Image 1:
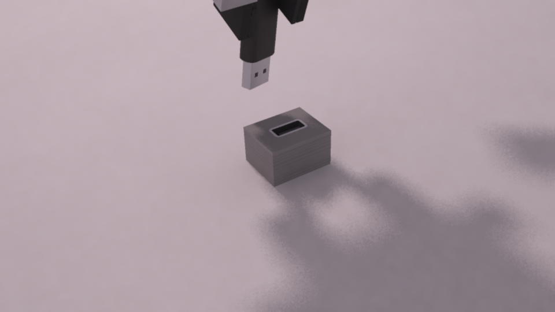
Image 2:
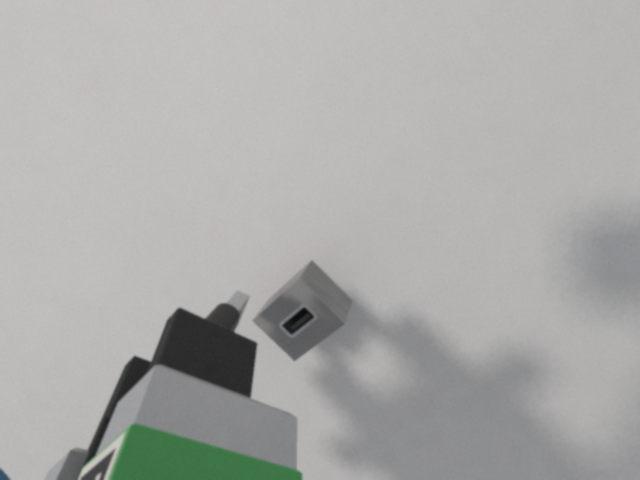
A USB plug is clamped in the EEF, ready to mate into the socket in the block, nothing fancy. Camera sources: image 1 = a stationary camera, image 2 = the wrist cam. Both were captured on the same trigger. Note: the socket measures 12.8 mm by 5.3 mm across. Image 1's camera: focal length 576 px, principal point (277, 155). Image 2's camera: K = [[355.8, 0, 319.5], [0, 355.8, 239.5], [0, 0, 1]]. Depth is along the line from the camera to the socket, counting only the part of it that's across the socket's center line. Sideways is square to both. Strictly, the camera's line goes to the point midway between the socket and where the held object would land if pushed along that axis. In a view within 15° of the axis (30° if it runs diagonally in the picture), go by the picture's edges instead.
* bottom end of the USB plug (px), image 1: (255, 84)
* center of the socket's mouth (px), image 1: (288, 128)
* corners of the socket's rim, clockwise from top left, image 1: (271, 130), (298, 120), (305, 125), (278, 136)
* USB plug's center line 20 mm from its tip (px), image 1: (258, 36)
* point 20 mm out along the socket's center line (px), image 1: (287, 82)
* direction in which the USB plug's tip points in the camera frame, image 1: [-0.09, 0.84, 0.53]
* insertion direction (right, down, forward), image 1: [0.03, 0.82, 0.58]
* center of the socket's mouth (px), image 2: (297, 321)
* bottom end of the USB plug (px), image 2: (237, 308)
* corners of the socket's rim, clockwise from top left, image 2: (281, 325), (304, 306), (315, 316), (291, 335)
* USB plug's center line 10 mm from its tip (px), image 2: (225, 323)
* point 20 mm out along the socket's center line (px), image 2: (277, 358)
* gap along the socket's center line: 12.4 mm
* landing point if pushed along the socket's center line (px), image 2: (253, 289)
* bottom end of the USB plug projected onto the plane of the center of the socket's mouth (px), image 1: (256, 110)
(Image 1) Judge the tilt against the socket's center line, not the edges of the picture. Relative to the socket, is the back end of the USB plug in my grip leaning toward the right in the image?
Yes
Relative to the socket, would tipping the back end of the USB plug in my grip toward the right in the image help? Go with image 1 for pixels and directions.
No
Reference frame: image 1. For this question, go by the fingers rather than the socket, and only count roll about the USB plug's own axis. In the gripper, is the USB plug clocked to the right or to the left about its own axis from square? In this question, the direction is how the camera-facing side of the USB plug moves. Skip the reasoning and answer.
right
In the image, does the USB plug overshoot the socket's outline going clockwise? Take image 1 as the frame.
No.
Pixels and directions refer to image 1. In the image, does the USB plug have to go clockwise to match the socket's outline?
Yes.
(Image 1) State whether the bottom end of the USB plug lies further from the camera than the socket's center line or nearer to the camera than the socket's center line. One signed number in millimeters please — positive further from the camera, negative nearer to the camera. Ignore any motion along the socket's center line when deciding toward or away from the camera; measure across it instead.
14.4
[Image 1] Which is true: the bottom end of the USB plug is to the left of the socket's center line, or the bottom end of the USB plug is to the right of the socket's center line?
left
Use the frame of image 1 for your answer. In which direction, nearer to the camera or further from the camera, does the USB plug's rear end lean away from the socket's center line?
further
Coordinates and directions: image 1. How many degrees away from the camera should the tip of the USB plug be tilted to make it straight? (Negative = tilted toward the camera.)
3°
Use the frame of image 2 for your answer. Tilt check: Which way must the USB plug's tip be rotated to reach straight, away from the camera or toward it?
The tip must be rotated 7° toward the camera.
